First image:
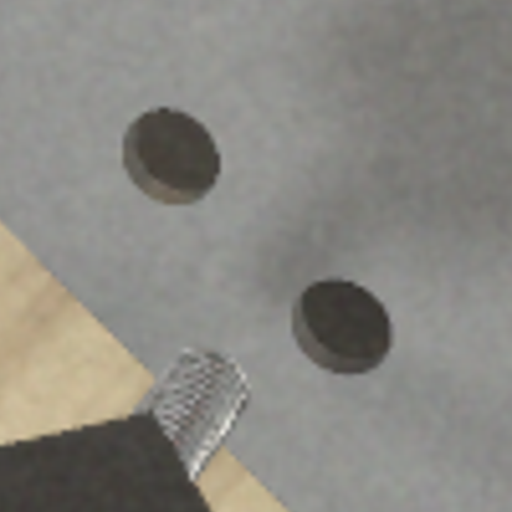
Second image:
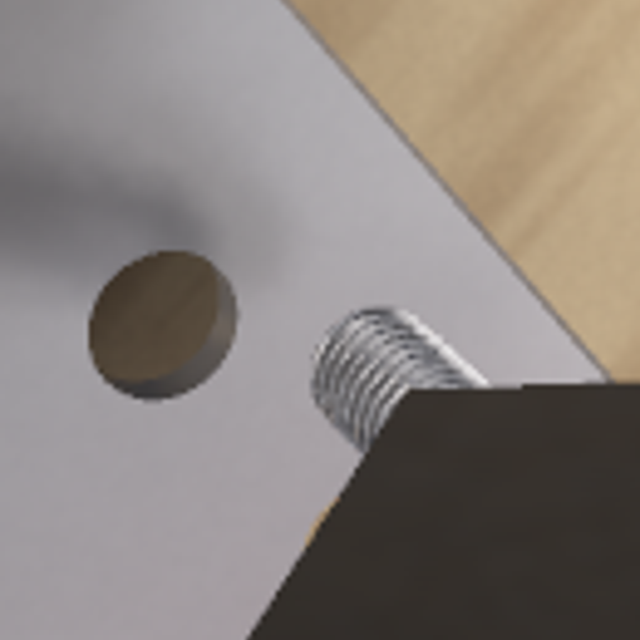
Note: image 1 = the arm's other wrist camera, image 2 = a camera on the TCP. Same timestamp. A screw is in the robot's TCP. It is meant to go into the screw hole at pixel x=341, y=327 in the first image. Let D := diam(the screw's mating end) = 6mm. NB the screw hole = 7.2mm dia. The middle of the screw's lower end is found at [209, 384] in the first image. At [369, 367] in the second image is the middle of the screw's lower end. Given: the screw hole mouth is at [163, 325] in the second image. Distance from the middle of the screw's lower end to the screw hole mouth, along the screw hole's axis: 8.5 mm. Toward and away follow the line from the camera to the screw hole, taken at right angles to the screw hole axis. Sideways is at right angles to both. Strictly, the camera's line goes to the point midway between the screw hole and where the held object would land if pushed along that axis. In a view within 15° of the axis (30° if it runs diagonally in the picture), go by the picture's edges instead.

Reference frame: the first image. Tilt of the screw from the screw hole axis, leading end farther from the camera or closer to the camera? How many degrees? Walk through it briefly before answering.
Leading end at [209, 384]
10 mm back along its center line: [157, 455]
If it were straight, that would be at [157, 455]
The difference has a component of 0.0 px farther from the camera
At about 13.02 px/mm, that's 0.0 / 13.02 = 0.0 mm
Its back end leans asin(0.0 / 10) = 0° that way
Final answer: 0°
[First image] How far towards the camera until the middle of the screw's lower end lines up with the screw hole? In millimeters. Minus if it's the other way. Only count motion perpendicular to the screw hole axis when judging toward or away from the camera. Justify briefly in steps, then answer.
The first image: leading end at [209, 384], screw hole at [341, 327]
The second image: leading end at [369, 367], screw hole at [163, 325]
Let g be the gap along the axis, d the offset away from the first image's camera, and s the offset to the right in the first image
s ≈ -5.0 mm
In the first image it looks 8.0 mm out along the axis: 0.51 g + 0.86 d + 0.02 s = 8.0
In the second image it looks 5.3 mm across the axis (right is positive): 0.98 d - 0.19 s = 5.3
Solving: g = 8.4 mm, d = 4.4 mm
Final answer: 4.4
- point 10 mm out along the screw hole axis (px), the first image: [297, 393]
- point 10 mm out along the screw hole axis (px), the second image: [237, 405]
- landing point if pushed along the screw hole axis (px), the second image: [302, 302]
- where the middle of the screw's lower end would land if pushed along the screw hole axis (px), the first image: [249, 330]
